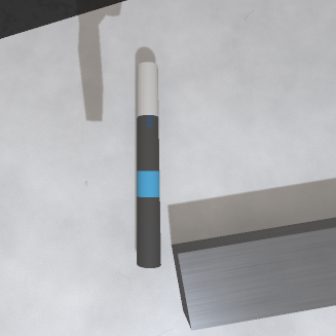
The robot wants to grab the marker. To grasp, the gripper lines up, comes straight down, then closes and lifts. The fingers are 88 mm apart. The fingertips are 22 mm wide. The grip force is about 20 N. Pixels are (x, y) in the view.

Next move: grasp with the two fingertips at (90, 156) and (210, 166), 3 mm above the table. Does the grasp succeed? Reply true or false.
true
